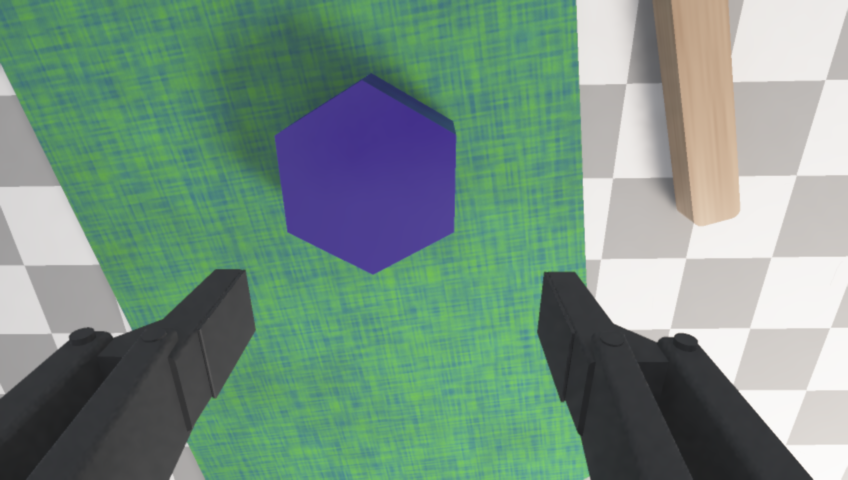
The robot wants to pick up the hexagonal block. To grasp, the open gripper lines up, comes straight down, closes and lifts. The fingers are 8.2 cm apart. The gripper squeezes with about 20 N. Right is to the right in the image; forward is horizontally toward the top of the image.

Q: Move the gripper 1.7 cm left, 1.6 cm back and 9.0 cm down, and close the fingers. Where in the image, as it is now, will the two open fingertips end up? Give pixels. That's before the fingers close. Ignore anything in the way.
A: (286, 229) and (461, 230)

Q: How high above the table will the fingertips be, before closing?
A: 2.2 cm

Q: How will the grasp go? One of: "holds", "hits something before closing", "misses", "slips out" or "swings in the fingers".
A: holds
